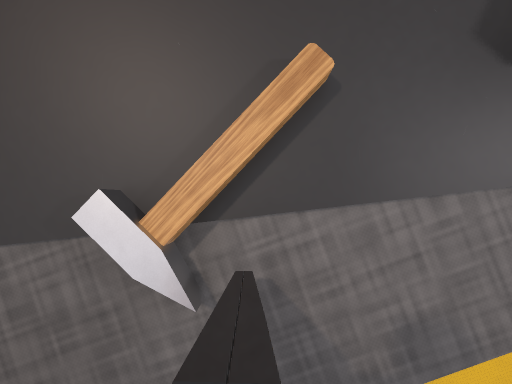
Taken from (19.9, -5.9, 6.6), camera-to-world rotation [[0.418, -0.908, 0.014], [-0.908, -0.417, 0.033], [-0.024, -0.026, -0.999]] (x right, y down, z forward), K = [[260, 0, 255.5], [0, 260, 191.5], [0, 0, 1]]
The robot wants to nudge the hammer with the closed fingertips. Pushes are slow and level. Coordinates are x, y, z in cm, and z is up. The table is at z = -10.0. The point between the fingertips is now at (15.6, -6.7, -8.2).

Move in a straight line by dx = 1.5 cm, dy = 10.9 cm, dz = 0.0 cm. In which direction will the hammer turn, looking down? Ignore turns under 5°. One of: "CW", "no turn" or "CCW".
no turn

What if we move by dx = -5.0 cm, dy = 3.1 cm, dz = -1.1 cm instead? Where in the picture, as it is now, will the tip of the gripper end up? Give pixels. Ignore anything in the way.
(163, 322)
